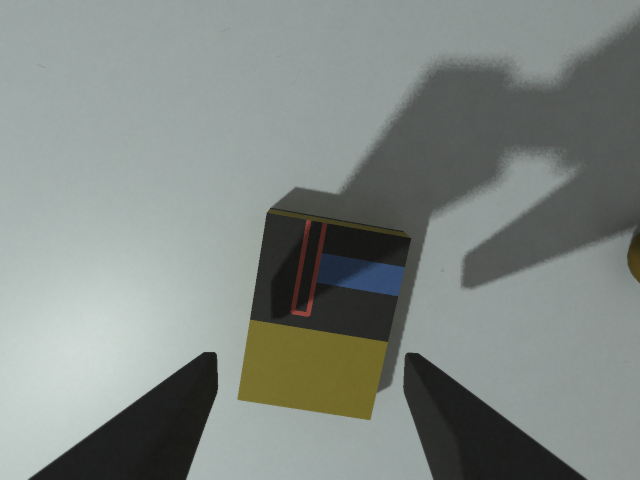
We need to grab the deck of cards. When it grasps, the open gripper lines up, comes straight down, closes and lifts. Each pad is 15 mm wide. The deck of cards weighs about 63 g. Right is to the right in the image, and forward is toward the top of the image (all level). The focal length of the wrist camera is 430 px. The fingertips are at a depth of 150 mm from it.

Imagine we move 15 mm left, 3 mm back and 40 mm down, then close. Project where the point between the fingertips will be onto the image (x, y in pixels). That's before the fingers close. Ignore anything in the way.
(276, 332)

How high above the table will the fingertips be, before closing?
6 mm

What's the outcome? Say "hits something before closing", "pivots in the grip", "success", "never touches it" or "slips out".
hits something before closing
